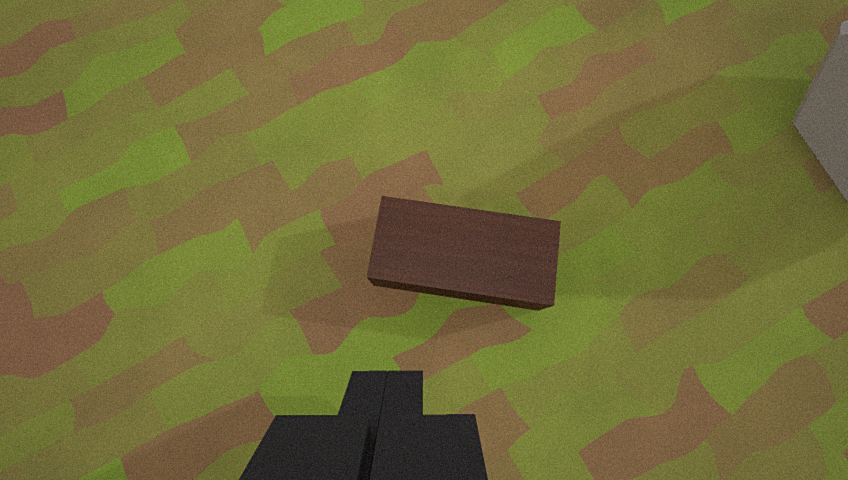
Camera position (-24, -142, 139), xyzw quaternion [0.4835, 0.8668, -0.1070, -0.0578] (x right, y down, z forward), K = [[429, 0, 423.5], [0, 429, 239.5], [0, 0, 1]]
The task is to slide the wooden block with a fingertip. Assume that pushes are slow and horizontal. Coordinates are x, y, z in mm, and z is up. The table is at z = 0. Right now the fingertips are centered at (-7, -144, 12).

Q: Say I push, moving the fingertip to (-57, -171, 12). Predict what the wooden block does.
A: It slides, and turns clockwise by about 55° (seen from above).

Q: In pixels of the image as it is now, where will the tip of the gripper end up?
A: (400, 201)
